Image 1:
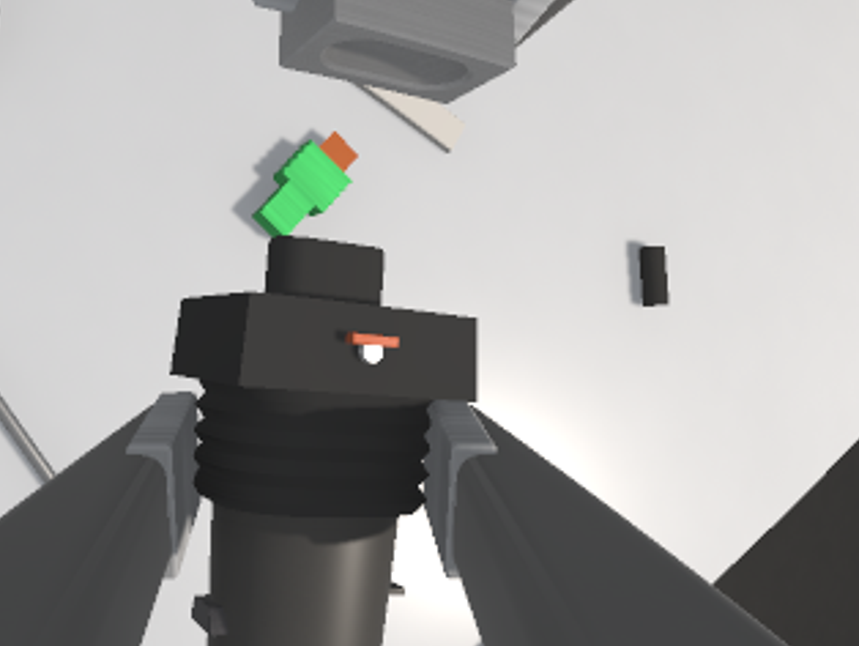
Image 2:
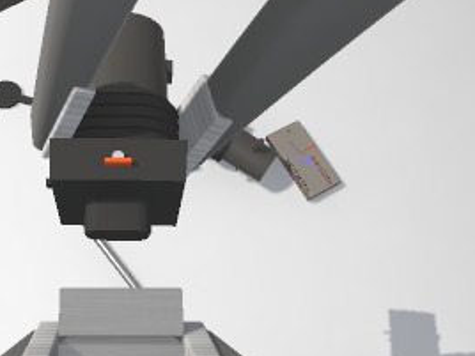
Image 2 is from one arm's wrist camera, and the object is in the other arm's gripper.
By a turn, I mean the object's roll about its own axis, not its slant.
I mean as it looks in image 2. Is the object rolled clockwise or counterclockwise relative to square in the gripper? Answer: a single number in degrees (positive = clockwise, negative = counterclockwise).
-25
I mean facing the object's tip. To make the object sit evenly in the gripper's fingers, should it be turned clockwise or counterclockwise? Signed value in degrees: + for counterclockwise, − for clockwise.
-25
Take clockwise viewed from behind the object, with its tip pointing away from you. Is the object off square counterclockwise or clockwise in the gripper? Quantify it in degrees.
clockwise, 25 deg
